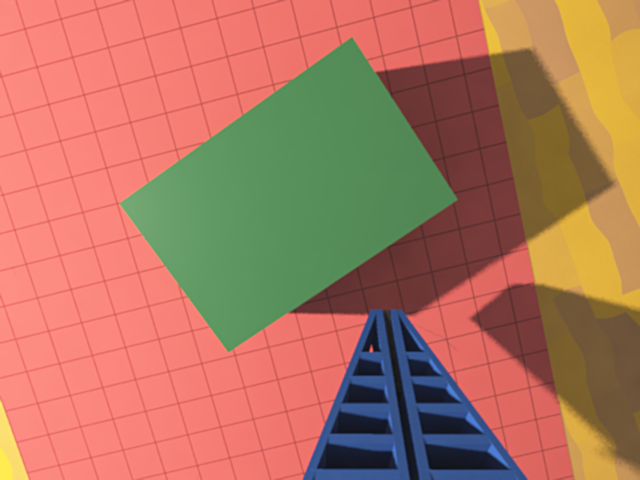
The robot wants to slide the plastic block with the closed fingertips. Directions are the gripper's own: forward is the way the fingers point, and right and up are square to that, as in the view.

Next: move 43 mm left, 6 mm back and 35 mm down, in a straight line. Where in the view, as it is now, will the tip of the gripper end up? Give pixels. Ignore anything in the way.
[256, 398]

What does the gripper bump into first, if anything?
Nothing
